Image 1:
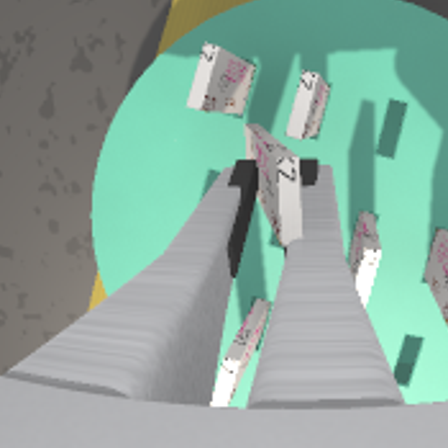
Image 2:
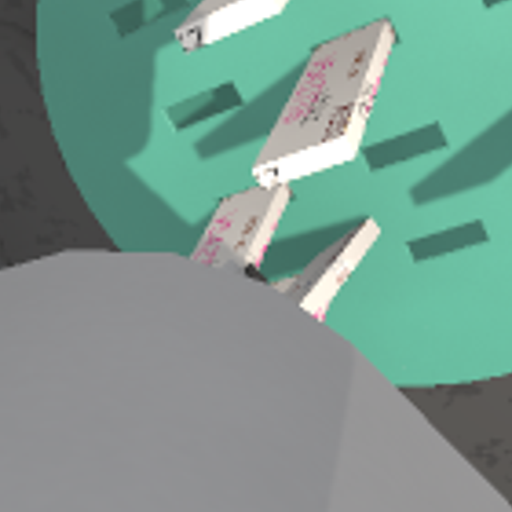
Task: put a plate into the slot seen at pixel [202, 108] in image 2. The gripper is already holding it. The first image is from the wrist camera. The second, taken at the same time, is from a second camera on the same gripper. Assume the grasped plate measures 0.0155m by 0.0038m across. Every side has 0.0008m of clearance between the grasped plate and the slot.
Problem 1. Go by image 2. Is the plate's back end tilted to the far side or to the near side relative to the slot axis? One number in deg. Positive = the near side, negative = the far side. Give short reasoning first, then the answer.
If it were straight, the plate would be seen about 34° from end-on
It's seen about 24° from end-on
Its back end leans 34 - 24 = 10° to the near side, so its tip points to the far side
Answer: 10
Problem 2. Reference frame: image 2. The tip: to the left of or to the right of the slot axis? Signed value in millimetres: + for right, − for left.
40.4
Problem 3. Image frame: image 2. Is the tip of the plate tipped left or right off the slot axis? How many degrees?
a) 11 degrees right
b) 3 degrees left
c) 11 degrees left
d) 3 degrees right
a
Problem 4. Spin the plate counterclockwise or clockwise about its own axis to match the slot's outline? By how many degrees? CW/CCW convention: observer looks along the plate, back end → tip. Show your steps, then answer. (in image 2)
Across its tip, its midline runs from [343, 236] to [353, 250]
Matched to the slot, that would run from [345, 235] to [351, 251]
So it's rolled about 17° counterclockwise
Answer: 17 degrees clockwise
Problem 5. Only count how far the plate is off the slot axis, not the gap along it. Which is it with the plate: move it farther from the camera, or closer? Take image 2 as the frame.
Move it closer to the camera, 11.9 mm.
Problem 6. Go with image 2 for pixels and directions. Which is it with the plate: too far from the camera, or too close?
Too far from the camera, 11.9 mm.
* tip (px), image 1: [251, 149]
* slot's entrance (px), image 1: [391, 128]
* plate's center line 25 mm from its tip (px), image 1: [259, 159]
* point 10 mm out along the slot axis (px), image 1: [393, 128]
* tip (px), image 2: [348, 243]
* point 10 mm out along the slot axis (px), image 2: [188, 128]
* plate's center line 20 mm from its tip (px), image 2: [321, 276]
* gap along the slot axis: 3.9 mm
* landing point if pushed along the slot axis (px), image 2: [351, 234]
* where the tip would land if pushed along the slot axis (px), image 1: [253, 148]
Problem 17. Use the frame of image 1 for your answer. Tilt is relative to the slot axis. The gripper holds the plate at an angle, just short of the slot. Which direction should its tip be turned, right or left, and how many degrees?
Right, 13 degrees
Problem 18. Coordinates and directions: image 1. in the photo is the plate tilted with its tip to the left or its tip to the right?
left
